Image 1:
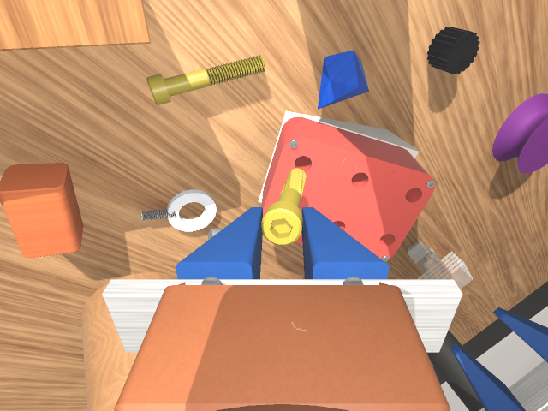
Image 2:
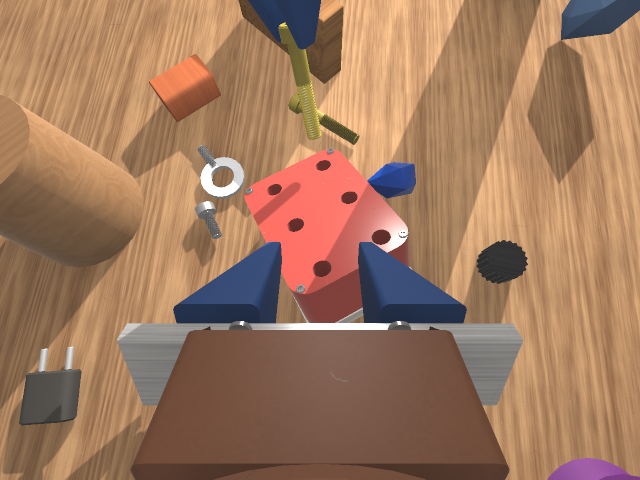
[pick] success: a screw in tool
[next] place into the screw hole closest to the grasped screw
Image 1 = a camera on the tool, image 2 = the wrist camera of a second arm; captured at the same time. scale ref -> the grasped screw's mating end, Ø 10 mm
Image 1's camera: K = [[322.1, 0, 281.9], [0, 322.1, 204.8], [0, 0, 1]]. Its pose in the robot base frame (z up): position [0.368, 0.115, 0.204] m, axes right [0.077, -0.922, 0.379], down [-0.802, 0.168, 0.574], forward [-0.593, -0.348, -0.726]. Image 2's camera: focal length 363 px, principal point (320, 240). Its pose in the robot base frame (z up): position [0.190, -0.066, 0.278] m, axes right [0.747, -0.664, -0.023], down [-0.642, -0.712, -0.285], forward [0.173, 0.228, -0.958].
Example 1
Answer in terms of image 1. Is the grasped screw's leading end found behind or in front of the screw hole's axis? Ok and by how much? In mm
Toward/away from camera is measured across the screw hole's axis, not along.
in front, 2.8 mm

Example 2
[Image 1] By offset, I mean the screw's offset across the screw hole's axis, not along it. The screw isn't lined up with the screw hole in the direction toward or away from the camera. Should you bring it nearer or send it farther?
Farther

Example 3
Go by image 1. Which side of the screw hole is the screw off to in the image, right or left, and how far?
Left, 4.2 mm

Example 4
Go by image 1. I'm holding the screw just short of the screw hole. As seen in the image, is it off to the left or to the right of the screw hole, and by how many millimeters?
To the left, 4.2 mm

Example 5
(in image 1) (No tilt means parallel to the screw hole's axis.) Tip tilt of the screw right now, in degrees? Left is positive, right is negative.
-6°

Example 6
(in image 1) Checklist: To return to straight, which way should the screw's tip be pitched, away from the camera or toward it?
The tip should be pitched 10° toward the camera.

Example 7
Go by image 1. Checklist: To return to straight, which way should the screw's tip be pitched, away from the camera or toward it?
The tip should be pitched 10° toward the camera.
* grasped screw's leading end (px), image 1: (297, 176)
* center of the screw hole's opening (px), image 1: (303, 164)
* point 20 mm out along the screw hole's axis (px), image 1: (305, 178)
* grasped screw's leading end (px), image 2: (314, 136)
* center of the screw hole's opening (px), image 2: (323, 165)
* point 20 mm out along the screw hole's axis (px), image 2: (317, 142)
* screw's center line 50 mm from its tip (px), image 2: (298, 56)
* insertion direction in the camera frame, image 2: [0.21, 0.59, 0.78]
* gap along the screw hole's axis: 21.8 mm
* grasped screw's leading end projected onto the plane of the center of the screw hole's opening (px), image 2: (321, 161)
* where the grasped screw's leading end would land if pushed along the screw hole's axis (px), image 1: (295, 160)

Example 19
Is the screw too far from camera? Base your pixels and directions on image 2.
Yes

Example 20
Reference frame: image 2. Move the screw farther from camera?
No
